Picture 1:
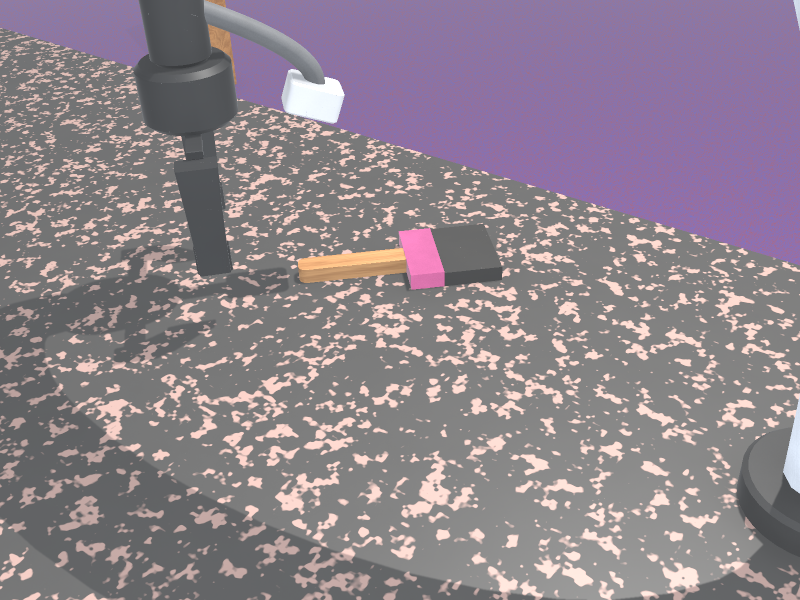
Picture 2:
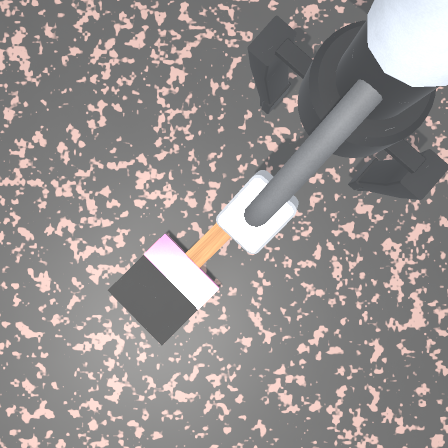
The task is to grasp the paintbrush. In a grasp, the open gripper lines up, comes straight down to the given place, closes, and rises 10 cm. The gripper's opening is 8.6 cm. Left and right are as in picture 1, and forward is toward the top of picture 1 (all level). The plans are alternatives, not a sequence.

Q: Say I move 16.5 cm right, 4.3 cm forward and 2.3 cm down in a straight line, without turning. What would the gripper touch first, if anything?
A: Nothing

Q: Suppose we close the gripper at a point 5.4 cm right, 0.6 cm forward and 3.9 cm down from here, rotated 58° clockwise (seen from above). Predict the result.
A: A finger catches its edge, and pushes it aside.

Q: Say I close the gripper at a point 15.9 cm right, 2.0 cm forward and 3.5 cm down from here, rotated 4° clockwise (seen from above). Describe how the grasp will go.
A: It's held firmly, and lifts cleanly.

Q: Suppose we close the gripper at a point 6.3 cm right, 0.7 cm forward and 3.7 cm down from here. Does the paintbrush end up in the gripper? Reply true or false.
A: true

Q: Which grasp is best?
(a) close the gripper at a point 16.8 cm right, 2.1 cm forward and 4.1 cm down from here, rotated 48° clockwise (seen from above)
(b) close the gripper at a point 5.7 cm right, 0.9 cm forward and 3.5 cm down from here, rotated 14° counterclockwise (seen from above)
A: (b)

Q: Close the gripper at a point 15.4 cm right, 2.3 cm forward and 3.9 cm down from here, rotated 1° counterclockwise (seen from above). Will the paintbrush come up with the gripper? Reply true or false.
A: true

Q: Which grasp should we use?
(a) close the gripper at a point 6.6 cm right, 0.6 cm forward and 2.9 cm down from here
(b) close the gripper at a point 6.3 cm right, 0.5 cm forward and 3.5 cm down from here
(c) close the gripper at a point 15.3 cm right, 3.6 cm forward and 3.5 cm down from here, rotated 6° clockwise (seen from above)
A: (b)

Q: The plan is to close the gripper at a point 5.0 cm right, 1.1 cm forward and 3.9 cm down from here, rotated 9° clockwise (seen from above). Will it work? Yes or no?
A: No

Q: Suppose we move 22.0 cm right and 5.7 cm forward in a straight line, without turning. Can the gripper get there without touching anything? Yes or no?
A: Yes
